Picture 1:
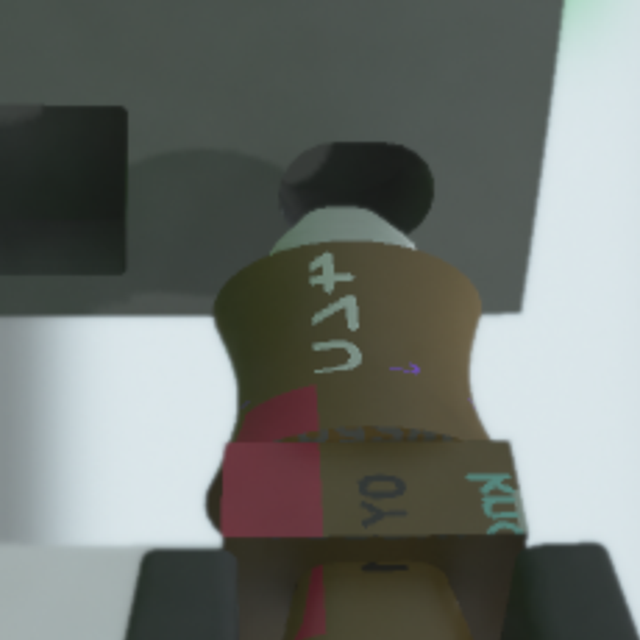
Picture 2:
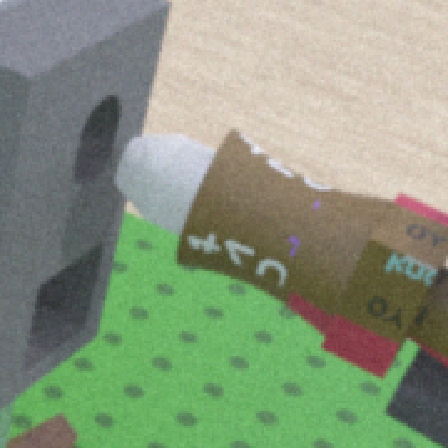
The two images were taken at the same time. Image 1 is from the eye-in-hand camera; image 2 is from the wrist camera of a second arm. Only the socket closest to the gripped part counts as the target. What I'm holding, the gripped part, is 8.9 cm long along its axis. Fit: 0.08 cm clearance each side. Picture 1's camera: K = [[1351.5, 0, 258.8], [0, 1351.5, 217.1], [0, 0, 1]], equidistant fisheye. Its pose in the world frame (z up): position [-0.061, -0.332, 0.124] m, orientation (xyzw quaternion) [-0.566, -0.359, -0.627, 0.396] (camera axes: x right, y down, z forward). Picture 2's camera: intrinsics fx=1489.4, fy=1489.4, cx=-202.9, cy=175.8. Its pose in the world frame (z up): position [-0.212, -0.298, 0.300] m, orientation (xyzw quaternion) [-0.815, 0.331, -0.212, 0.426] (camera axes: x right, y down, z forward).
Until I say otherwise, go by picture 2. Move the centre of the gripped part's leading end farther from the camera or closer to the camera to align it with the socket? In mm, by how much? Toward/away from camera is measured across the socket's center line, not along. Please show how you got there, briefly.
Picture 2: tip at [126, 160], socket at [97, 141]
Picture 1: tip at [340, 232], socket at [357, 193]
Let g be the gap along the axis, d the offset away from picture 2's camera, and s the offset downward in picture 2
s ≈ 0.7 mm
In picture 2 it looks 6.5 mm out along the axis: 0.91 g + 0.41 d = 6.5
In picture 1 it looks -3.6 mm across the axis (right is positive): -0.84 d - 0.55 s = -3.6
Solving: g = 5.4 mm, d = 3.8 mm
Answer: 3.8 mm closer
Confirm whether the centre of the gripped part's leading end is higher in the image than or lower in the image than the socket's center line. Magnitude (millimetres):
0.7 mm lower
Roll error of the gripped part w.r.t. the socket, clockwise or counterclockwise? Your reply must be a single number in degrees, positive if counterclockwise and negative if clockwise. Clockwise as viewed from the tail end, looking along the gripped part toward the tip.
3
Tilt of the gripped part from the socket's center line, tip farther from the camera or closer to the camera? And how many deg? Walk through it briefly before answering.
If it were straight, the gripped part would be seen about 67° from end-on
It's seen about 77° from end-on
Its tail end leans 77 - 67 = 10° farther from the camera, so its tip points closer to the camera
Answer: 10° closer
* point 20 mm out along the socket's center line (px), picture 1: [384, 266]
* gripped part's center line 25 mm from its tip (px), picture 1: [351, 362]
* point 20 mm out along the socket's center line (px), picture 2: [187, 185]
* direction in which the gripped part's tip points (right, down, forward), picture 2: [-0.80, -0.43, 0.41]
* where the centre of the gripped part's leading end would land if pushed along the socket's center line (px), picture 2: [102, 148]
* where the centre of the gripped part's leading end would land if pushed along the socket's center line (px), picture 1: [334, 213]
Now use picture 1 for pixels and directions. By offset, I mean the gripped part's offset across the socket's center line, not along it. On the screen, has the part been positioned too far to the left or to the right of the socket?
It has been positioned too far to the left.
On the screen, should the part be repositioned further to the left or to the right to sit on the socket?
It should be repositioned further to the right.
